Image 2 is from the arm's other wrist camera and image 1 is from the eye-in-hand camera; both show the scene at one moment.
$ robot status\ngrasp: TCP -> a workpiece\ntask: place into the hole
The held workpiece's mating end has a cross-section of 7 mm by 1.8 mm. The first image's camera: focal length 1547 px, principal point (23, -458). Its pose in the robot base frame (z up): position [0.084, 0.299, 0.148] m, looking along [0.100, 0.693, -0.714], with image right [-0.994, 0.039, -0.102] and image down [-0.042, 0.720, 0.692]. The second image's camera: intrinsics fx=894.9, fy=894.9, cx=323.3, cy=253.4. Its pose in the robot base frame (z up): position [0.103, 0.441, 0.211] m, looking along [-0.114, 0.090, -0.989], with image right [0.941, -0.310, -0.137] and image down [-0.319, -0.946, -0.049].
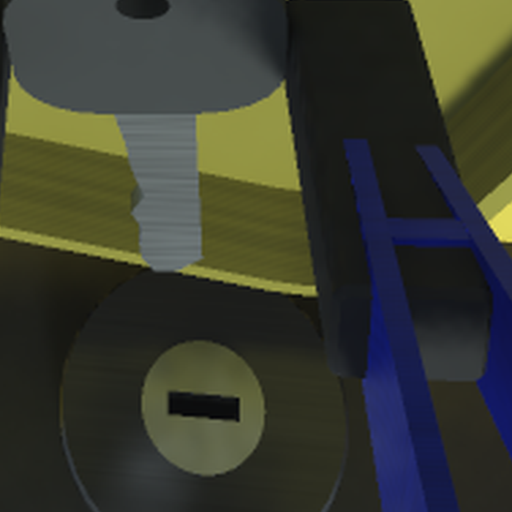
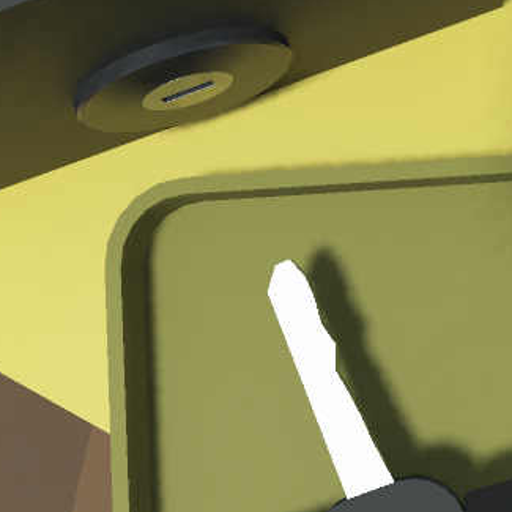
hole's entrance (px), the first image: (203, 406)
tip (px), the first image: (166, 261)
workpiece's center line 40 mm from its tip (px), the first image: (148, 56)
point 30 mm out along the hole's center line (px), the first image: (216, 298)
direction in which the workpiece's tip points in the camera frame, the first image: [0.10, 0.72, 0.68]
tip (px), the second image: (284, 262)
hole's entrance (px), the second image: (188, 91)
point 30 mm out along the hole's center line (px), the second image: (253, 297)
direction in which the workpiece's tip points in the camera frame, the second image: [-0.37, -0.93, 0.10]
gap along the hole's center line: 26.4 mm
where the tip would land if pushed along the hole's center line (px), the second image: (227, 87)
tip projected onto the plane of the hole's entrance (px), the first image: (160, 358)
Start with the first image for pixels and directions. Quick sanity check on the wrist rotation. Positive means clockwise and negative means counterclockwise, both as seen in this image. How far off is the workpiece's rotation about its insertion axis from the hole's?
-3°
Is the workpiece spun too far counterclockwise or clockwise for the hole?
Counterclockwise
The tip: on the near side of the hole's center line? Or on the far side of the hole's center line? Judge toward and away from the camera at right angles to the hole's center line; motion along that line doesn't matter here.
far side
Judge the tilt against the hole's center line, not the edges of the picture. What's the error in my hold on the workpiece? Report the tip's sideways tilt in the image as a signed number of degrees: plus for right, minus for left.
3°
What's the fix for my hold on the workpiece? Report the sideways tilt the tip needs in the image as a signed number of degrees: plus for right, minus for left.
-3°
